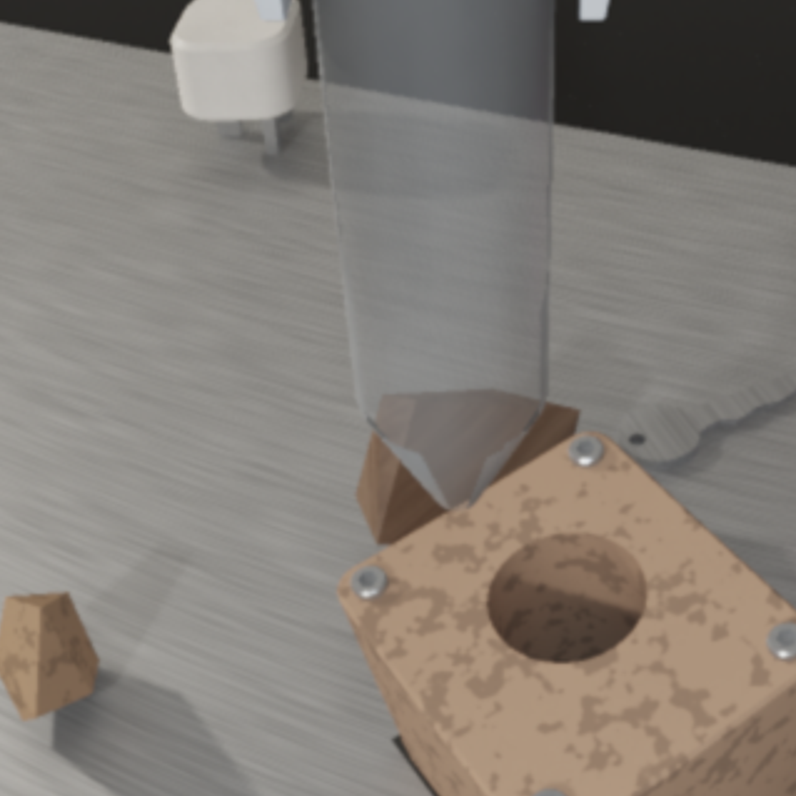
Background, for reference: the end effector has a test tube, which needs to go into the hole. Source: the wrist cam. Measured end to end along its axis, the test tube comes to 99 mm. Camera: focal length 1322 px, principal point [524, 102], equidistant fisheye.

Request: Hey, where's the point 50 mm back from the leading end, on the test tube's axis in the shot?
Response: [442, 196]

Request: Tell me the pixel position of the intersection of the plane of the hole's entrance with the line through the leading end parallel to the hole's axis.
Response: [499, 637]

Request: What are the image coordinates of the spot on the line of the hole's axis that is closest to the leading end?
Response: [535, 447]

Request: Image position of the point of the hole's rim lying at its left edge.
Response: [488, 614]

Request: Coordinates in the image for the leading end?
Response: [457, 493]

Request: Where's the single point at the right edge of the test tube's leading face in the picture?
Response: [479, 490]

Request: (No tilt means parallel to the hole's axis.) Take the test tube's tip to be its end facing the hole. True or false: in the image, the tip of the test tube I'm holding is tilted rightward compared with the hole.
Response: False

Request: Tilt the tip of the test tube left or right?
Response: Right

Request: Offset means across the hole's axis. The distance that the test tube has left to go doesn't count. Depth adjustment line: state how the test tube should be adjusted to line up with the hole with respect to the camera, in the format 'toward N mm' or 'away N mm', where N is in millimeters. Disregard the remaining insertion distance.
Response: away 4.7 mm

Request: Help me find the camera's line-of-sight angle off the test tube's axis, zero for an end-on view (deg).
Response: 39 deg

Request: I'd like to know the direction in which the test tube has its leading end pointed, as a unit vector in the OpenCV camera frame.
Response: [0.00, 0.83, 0.56]

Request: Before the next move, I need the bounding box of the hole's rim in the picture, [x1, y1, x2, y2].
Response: [487, 532, 647, 663]
